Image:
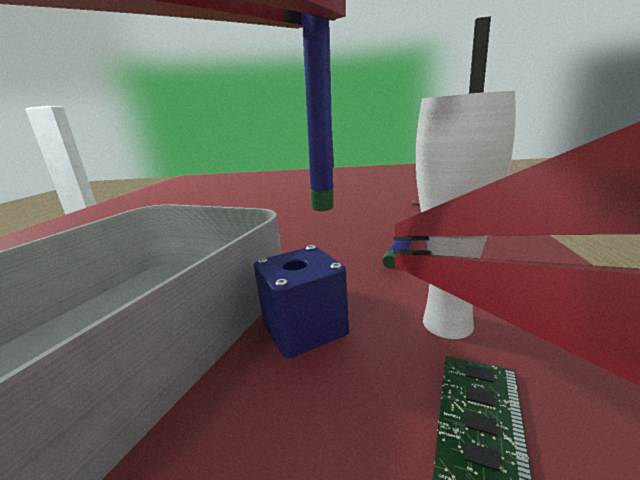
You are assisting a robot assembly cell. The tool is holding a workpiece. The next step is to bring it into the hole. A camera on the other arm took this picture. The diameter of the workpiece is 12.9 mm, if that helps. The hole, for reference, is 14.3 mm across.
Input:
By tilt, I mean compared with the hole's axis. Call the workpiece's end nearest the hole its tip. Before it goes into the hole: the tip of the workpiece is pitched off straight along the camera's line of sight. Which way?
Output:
Away from the lens
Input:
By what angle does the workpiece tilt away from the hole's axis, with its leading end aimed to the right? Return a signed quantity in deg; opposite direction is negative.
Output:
-2
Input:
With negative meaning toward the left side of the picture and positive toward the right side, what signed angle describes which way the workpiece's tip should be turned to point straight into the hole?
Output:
+2°
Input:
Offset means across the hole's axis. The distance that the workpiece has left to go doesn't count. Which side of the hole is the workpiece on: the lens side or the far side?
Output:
the far side
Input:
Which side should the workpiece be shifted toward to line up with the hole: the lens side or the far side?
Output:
the lens side
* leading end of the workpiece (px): (322, 208)
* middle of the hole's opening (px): (294, 264)
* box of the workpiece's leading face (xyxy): [313, 205, 331, 211]
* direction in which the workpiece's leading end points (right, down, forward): [0.03, 0.92, 0.39]
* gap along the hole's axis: 30.0 mm
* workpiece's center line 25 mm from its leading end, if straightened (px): (319, 164)
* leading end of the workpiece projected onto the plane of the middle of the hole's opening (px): (326, 255)
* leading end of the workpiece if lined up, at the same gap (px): (289, 215)
